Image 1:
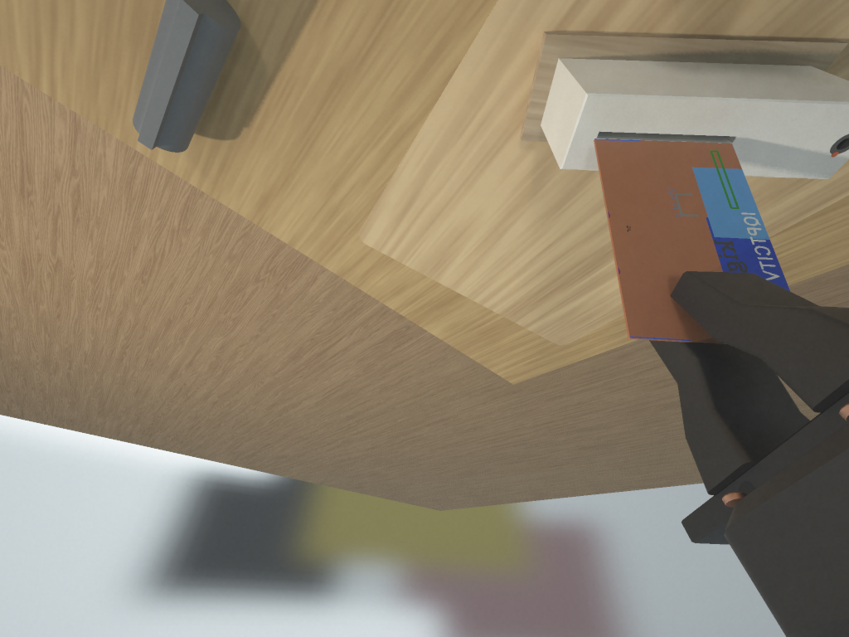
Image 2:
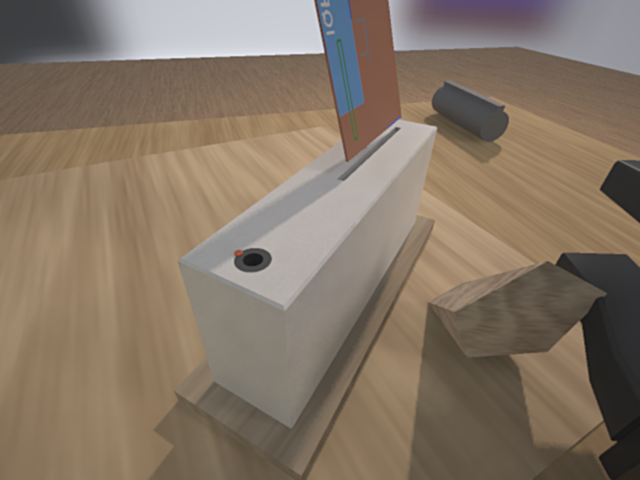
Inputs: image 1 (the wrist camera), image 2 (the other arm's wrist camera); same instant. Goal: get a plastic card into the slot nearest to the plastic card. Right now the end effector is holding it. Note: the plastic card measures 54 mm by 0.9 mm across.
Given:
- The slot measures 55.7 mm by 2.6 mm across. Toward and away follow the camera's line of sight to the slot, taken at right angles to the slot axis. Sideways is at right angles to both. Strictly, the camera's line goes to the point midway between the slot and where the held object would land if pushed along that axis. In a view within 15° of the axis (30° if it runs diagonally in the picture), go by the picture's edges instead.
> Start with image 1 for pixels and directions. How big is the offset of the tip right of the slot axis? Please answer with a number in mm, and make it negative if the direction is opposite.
-1.7

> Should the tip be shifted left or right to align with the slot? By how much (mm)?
1.7 mm right

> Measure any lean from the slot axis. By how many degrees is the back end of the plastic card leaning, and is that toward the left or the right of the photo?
15°, toward the left.

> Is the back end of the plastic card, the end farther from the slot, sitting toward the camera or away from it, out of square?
Away from it

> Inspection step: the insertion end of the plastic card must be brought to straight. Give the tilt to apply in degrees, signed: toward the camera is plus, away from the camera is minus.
-8°

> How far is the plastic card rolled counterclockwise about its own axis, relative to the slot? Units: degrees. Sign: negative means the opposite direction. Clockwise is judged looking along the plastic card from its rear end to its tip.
1

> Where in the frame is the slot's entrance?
(665, 137)

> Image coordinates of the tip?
(661, 141)

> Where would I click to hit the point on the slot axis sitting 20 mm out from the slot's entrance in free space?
(688, 159)

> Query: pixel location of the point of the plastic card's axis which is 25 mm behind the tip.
(675, 189)

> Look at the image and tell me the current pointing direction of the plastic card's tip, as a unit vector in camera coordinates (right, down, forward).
[0.07, -0.93, 0.37]

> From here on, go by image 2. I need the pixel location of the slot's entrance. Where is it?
(373, 149)

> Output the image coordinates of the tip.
(378, 136)

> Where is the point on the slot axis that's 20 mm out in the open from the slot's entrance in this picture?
(380, 93)

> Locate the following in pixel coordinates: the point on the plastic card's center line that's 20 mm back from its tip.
(369, 78)

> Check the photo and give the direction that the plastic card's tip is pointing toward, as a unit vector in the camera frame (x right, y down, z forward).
[0.23, 0.86, 0.47]

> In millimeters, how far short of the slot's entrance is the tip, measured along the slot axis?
4.0 mm

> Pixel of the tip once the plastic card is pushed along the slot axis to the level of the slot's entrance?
(376, 146)

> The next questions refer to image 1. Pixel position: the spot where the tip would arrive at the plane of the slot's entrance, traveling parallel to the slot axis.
(657, 137)
